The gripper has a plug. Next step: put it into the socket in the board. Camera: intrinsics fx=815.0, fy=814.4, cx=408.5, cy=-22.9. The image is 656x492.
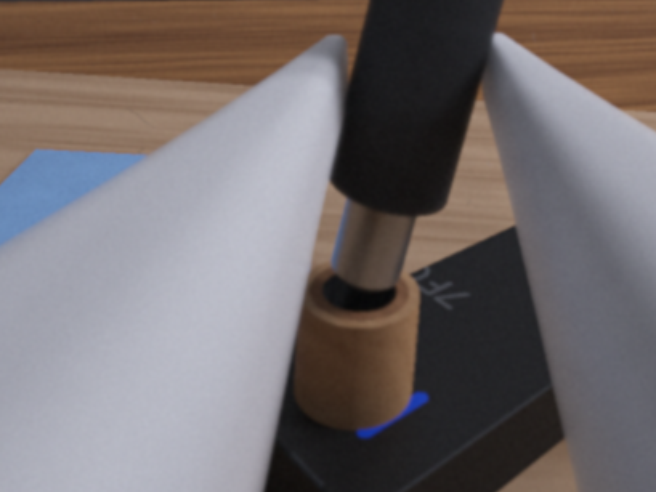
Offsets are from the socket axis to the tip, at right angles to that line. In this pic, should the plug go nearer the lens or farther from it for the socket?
Farther

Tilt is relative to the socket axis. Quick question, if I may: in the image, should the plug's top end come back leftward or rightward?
It should come back 10° leftward.

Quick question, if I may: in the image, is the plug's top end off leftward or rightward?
It is off 10° rightward.
